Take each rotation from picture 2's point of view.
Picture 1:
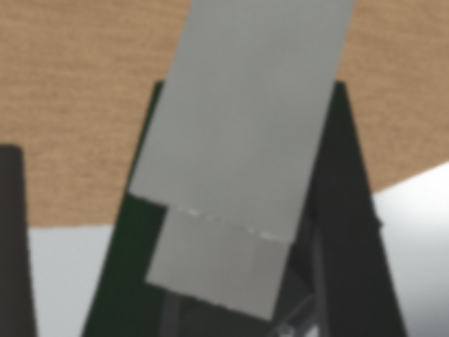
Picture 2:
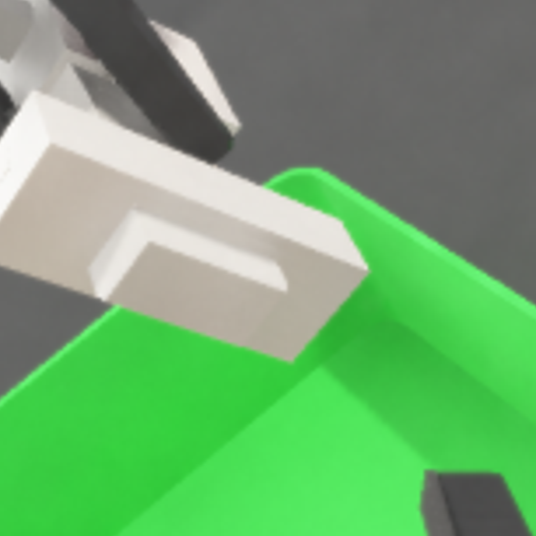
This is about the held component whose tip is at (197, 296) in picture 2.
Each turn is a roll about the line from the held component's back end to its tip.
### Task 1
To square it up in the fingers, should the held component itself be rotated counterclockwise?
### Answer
no
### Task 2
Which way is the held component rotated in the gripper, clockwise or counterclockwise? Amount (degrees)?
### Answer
counterclockwise, 16.1°
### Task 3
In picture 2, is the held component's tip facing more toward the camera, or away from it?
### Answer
toward
